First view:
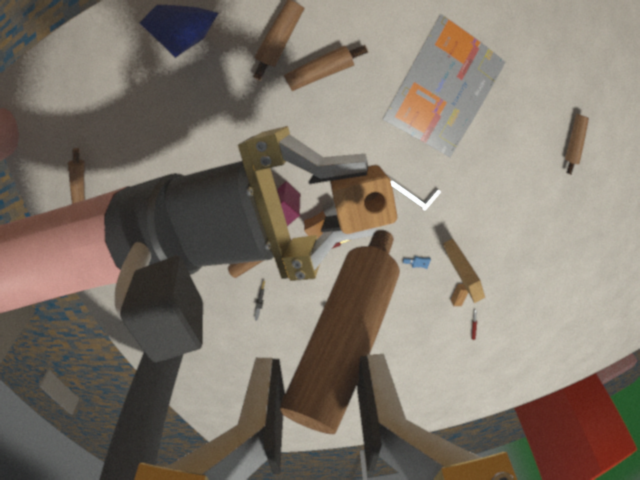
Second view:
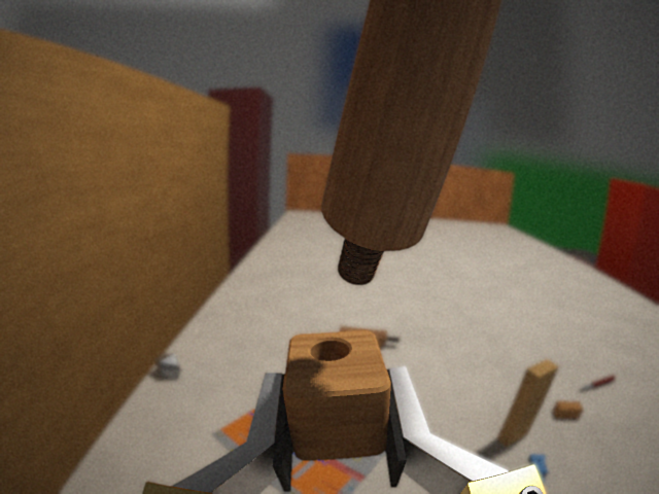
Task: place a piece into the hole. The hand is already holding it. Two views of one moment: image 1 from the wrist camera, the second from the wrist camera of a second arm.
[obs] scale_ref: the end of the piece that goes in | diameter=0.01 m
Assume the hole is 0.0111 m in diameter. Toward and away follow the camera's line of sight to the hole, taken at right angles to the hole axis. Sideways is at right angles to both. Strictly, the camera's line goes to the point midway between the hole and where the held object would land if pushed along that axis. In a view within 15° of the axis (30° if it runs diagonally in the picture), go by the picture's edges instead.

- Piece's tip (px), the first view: (383, 237)
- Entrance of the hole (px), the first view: (375, 202)
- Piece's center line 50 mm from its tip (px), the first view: (345, 332)
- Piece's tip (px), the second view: (355, 271)
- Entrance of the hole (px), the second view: (329, 348)
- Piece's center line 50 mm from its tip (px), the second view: (417, 68)
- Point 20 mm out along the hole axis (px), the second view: (326, 282)
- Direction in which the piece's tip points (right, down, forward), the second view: [-0.16, 0.72, 0.67]
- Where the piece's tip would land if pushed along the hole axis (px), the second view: (357, 350)
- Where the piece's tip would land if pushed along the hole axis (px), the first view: (374, 216)
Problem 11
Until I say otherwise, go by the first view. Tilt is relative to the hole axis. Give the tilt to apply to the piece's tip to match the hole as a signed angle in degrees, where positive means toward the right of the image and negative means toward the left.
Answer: -29.6°
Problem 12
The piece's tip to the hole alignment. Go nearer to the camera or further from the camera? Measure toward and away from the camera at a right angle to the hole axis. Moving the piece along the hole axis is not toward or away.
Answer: Nearer
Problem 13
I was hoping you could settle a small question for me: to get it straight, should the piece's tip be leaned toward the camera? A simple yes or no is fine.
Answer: No
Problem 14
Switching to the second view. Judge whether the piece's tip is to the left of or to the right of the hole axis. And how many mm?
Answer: Right, 8 mm
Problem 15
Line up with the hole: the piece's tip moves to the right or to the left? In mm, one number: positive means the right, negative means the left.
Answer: -8
